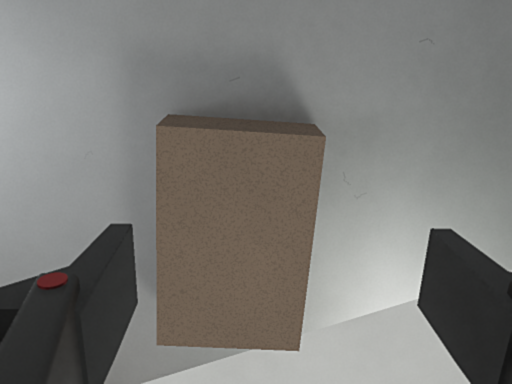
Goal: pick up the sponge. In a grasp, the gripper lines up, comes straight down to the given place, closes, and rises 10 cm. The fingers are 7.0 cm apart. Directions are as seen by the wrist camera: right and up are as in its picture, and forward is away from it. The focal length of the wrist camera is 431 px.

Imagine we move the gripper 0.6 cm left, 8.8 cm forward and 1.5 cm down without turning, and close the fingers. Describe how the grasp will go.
A finger hits the sponge on the way in.
